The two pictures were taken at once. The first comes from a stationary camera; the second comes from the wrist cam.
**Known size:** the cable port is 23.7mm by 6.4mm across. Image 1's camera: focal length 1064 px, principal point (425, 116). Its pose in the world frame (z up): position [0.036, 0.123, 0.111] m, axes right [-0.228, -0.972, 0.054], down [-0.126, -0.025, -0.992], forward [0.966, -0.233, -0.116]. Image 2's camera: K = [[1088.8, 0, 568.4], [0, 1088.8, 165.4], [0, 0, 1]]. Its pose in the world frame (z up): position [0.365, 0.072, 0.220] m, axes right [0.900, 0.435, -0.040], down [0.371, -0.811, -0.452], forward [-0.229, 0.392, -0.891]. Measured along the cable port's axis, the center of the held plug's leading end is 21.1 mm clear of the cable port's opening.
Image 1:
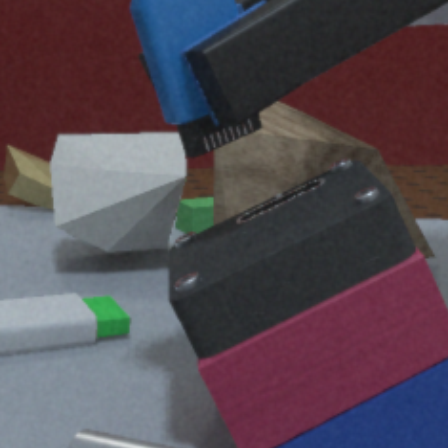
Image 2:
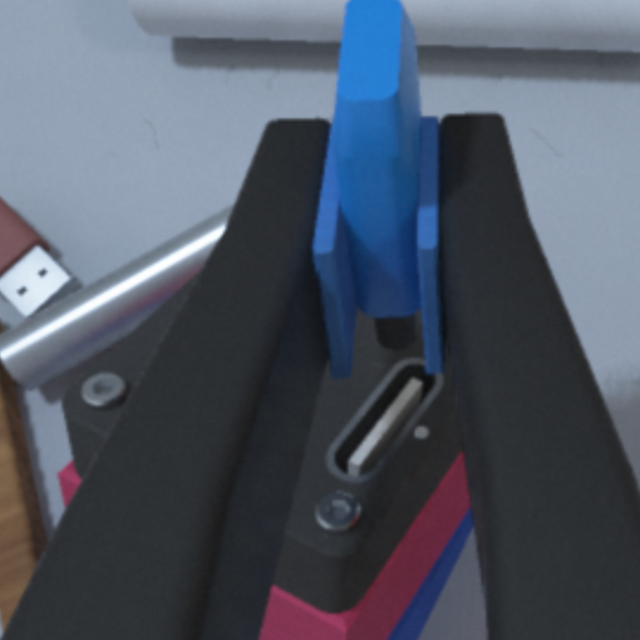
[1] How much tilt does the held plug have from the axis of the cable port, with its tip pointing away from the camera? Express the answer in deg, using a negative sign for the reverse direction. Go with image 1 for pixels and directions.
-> 4.0
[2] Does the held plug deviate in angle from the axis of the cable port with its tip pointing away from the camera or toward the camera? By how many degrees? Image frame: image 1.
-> 4.0° away
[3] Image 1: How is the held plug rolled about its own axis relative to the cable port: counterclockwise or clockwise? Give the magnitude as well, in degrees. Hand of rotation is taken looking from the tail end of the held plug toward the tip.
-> 29.4° counterclockwise
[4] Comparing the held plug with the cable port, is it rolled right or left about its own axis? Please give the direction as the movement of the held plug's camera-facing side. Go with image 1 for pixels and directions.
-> Right
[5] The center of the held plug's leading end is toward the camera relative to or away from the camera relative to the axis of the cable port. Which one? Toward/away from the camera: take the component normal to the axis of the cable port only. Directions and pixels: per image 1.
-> Toward
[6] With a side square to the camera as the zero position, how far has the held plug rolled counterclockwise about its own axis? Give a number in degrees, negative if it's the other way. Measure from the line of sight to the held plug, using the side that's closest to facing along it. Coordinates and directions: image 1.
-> 29.8
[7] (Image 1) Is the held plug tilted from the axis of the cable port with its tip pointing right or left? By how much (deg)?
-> 8.4° left
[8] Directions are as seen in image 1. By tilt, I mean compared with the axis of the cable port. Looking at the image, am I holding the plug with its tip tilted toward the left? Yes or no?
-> Yes
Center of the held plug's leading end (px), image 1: (225, 142)
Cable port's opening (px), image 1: (281, 200)
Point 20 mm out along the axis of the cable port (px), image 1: (249, 133)
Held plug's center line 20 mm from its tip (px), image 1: (202, 68)
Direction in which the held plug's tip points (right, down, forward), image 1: [0.24, 0.94, 0.25]
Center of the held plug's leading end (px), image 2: (398, 286)
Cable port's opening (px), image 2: (387, 416)
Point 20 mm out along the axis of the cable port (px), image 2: (395, 329)
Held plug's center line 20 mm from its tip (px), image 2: (388, 193)
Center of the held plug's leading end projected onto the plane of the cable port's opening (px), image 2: (390, 379)
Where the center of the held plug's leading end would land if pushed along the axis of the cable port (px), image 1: (259, 214)
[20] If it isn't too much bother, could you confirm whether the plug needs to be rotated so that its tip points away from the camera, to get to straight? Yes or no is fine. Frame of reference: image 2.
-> No
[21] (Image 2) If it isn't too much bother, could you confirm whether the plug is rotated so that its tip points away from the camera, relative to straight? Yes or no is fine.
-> Yes
